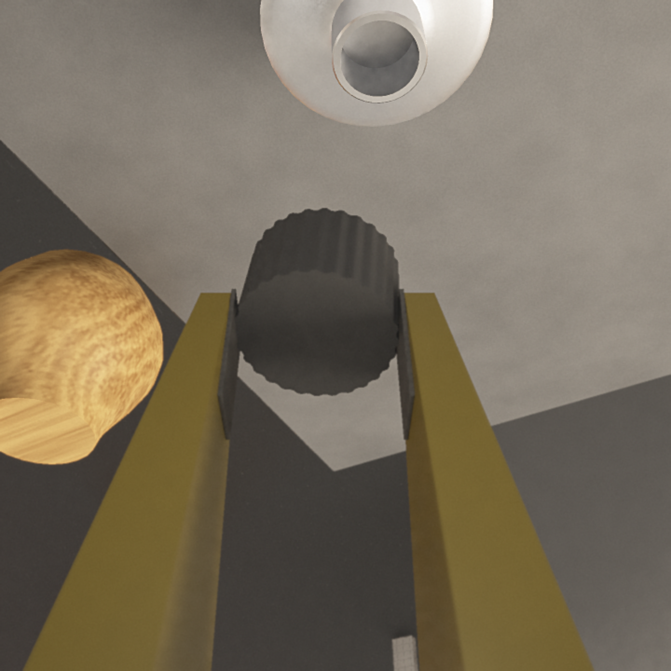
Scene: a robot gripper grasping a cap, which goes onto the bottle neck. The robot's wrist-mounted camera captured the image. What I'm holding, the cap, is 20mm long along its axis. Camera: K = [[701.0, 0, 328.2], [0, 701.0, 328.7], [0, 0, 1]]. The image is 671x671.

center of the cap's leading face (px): [324, 272]
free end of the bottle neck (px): [379, 60]
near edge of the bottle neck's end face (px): [379, 13]
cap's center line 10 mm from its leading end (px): [320, 303]
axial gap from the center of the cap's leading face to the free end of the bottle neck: 65 mm
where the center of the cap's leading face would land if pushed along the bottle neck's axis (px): [325, 103]
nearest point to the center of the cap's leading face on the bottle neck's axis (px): [397, 225]

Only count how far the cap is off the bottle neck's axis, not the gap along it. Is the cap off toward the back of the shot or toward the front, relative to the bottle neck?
Toward the back

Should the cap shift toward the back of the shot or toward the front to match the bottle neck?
Toward the front

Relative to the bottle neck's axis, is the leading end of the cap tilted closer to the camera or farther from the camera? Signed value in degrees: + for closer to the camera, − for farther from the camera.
-7.2

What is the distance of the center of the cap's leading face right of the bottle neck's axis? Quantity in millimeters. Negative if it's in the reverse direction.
-14

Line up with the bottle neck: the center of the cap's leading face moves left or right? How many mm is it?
14 mm right

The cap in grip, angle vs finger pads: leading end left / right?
right

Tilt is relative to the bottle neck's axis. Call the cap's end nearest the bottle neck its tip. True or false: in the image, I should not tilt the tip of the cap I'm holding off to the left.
False
